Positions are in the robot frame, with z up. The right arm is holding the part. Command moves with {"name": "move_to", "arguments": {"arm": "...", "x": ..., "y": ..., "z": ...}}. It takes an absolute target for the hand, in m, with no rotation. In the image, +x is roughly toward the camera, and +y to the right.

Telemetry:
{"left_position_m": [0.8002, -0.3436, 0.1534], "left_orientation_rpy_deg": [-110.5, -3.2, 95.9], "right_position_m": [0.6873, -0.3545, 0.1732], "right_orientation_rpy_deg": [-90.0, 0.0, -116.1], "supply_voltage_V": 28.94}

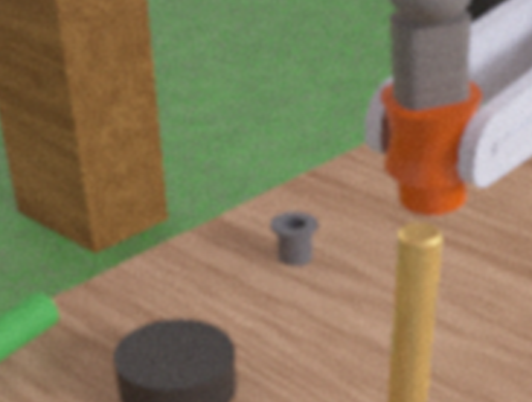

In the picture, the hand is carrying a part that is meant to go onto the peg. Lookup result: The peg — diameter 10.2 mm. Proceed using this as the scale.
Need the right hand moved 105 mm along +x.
{"name": "move_to", "arguments": {"arm": "right", "x": 0.7923, "y": -0.3545, "z": 0.1732}}

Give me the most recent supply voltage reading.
28.94 V
